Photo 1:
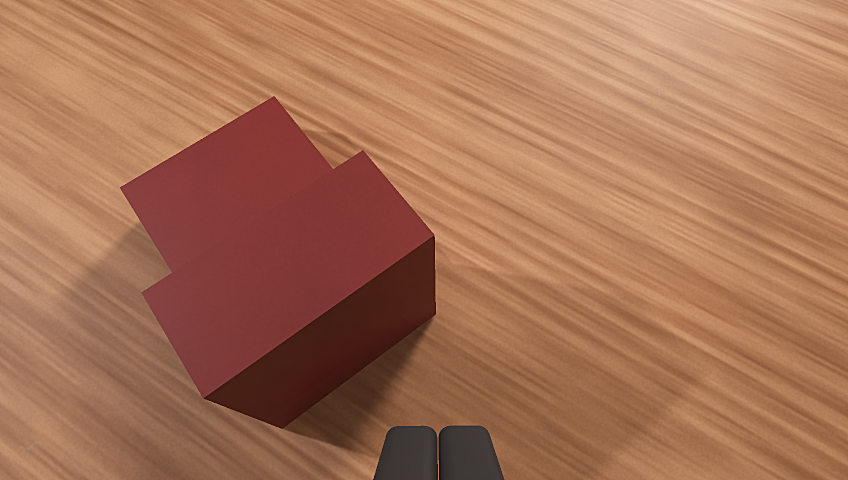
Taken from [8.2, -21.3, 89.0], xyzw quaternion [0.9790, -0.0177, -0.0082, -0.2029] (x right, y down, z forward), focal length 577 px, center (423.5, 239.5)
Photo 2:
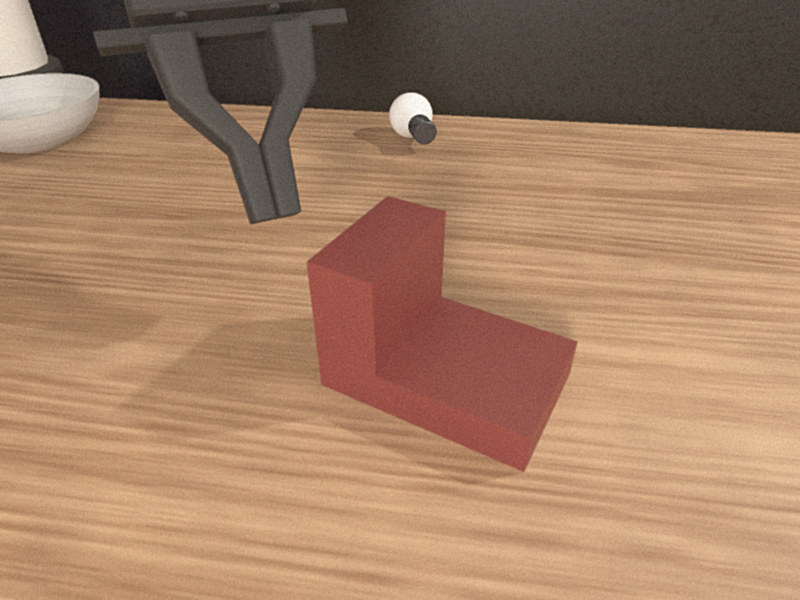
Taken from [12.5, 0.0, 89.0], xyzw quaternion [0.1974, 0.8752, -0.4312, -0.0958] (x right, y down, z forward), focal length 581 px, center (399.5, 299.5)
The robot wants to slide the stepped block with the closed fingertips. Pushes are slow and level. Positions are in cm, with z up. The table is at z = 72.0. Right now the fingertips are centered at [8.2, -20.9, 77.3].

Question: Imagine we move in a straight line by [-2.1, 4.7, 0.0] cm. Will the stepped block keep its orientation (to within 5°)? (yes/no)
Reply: no
